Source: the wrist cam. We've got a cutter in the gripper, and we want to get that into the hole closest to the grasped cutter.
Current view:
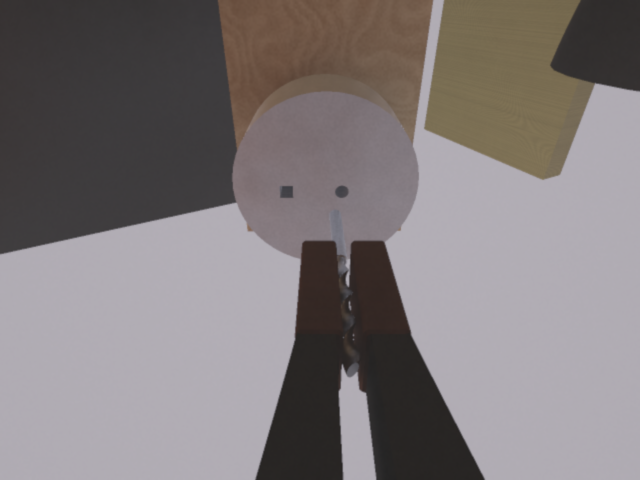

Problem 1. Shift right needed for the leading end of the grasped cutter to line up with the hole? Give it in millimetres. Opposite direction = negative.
+3
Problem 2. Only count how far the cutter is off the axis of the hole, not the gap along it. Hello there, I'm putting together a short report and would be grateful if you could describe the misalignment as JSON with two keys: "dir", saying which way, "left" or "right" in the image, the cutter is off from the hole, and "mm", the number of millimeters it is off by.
{"dir": "left", "mm": 3}
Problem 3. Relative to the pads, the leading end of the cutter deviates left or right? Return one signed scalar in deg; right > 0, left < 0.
-0.7
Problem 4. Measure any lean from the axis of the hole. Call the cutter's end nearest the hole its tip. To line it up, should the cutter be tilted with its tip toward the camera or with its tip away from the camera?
Tilt it 5.4° with its tip toward the camera.
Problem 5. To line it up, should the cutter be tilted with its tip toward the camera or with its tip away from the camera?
Tilt it 5.4° with its tip toward the camera.
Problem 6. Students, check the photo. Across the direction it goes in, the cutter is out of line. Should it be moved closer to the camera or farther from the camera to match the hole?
Closer
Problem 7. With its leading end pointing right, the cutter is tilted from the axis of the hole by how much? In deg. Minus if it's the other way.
-1.1
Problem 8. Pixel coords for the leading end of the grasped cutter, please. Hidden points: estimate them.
(335, 214)
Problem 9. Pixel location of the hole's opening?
(341, 191)
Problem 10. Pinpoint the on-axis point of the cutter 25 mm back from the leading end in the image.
(340, 257)
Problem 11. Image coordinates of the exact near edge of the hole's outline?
(341, 185)
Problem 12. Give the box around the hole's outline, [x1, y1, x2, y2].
[335, 185, 348, 197]
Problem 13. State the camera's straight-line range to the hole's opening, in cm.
11.7 cm
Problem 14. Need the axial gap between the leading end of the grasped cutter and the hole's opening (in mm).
7
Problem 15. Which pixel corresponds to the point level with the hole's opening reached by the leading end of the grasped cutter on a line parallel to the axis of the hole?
(334, 203)
